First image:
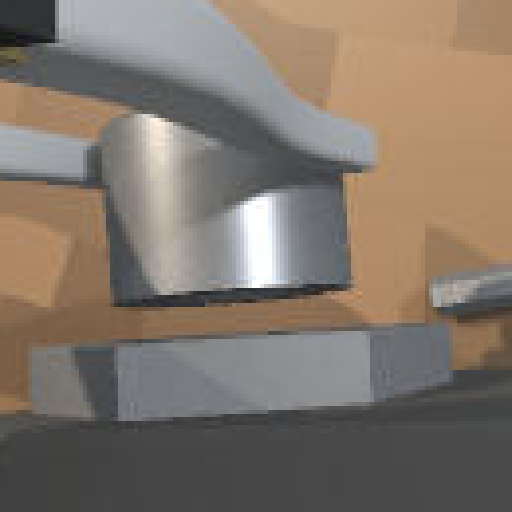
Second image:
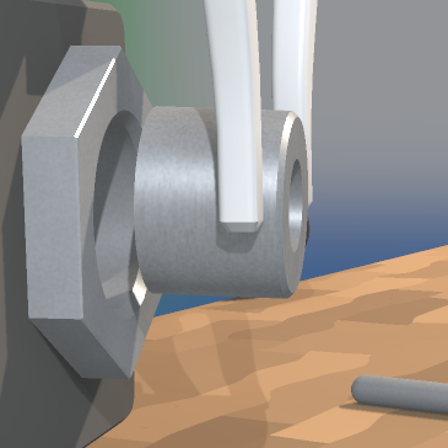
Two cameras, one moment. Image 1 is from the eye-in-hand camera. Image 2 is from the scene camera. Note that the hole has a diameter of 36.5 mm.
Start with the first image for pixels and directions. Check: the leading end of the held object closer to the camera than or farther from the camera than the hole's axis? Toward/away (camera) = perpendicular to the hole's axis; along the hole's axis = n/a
Closer
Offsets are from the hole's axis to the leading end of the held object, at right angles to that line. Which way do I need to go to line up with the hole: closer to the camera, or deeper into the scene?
Deeper into the scene.
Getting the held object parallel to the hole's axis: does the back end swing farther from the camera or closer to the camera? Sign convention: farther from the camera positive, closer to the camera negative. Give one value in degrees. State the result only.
-3
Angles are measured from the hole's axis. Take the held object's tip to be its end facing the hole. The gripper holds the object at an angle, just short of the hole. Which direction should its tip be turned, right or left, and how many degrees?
Left, 2 degrees
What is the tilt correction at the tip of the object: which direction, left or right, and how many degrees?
Left, 2°
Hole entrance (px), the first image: x=250, y=333
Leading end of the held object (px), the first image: x=236, y=296
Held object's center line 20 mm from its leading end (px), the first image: x=226, y=171
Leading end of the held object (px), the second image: x=156, y=200
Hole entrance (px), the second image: x=126, y=215
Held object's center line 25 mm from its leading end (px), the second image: x=284, y=205
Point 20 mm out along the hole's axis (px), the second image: x=227, y=217
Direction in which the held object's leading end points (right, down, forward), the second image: [-1.00, -0.04, 0.05]
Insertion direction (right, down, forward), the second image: [-0.99, -0.03, 0.10]
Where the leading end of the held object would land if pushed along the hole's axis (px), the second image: x=126, y=199
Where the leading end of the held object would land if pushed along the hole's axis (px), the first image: x=238, y=334
